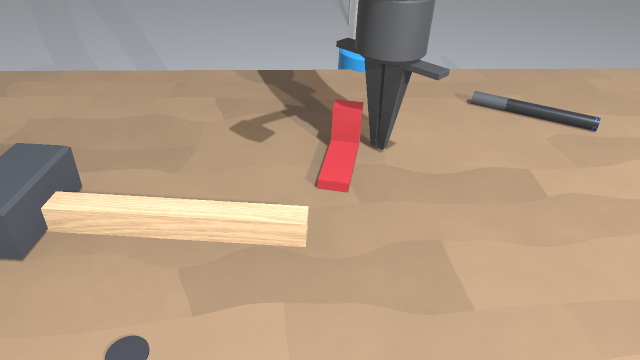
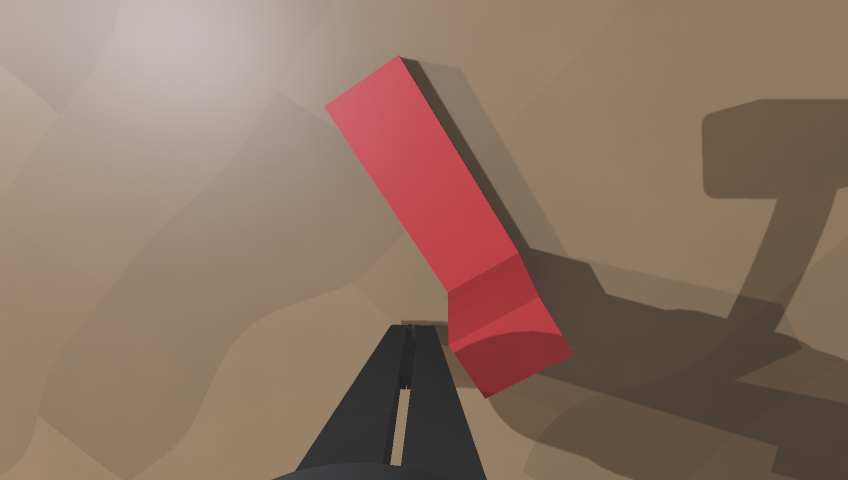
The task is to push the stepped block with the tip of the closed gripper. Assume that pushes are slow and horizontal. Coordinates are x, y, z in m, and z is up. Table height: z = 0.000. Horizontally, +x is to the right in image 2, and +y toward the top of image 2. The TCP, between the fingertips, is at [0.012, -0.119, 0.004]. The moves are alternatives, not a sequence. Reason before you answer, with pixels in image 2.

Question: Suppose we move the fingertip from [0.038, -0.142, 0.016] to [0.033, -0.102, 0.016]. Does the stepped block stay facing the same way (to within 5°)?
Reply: Center of mass: [467, 252]
Path: [486, 406] to [473, 303]
The line of the push goes through the center of mass.
That leaves almost no lever to turn it.
Answer: Yes.

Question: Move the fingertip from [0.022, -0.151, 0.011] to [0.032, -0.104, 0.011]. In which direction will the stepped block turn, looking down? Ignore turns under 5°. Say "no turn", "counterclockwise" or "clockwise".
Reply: Center of mass: [467, 252]
Path: [438, 417] to [469, 301]
Looking along the push, its line passes 0.005 m right of the center of mass.
Pushing on the right turns it counterclockwise.
Answer: counterclockwise

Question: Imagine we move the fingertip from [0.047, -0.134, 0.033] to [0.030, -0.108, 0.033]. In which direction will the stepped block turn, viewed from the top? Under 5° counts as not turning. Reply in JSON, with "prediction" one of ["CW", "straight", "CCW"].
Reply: Center of mass: [467, 252]
Path: [517, 419] to [466, 343]
Looking along the push, its line passes 0.013 m left of the center of mass.
Pushing on the left turns it clockwise.
Answer: {"prediction": "CW"}
